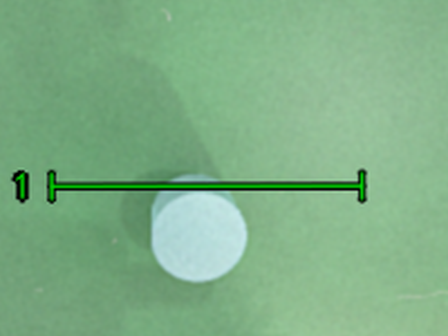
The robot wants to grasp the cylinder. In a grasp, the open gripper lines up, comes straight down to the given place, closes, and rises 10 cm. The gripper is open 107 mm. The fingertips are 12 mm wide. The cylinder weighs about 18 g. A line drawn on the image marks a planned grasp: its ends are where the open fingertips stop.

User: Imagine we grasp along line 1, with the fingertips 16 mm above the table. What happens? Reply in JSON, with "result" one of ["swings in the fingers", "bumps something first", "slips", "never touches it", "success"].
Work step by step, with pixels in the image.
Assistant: Open fingertips: [51, 186] and [362, 186]
Way in: clear.
The fingers overlap it by 9 mm from their tips.
They meet a corner or a slope.
That's too steep for friction to hold.
Answer: {"result": "slips"}
